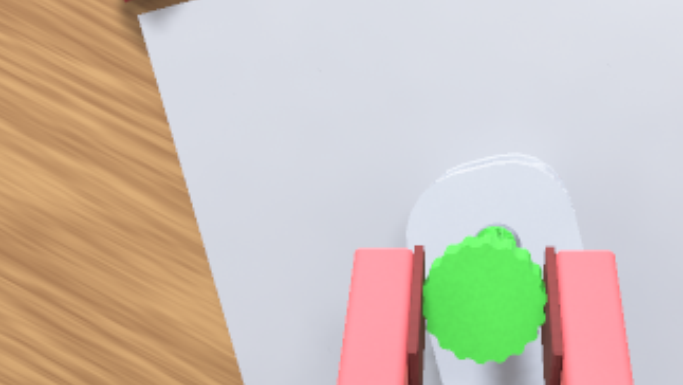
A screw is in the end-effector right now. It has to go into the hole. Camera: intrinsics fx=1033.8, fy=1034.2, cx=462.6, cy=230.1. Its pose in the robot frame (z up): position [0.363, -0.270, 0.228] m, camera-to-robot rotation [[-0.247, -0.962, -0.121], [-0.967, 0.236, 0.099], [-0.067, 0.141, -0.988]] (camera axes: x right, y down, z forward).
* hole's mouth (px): [496, 247]
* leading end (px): [495, 246]
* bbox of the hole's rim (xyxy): [472, 223, 521, 271]
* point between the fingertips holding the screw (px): [483, 281]
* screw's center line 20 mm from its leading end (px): [488, 278]
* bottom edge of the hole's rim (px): [496, 271]
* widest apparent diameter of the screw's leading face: 42 px
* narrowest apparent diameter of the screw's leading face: 40 px
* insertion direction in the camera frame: [0.07, -0.14, 0.99]
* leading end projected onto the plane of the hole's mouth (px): [496, 239]
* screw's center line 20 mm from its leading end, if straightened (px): [490, 265]
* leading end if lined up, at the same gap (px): [495, 254]
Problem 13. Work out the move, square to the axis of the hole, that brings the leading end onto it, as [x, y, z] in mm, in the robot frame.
[-1.4, 0.3, 0.0]
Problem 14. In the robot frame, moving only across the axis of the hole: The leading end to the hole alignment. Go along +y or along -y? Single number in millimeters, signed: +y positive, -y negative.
0.3
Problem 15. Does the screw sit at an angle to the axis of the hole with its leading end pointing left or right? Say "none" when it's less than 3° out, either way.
none
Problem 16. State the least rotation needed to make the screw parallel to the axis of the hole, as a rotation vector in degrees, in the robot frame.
[2, 6, 0]
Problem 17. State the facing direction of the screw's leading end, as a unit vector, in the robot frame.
[0.10, -0.04, -0.99]
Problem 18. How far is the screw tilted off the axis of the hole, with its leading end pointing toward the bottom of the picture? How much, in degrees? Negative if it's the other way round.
-6
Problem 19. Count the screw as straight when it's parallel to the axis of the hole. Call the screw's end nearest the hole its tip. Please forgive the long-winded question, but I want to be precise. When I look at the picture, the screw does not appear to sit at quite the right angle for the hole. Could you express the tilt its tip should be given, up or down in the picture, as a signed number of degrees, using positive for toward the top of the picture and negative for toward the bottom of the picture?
-6°
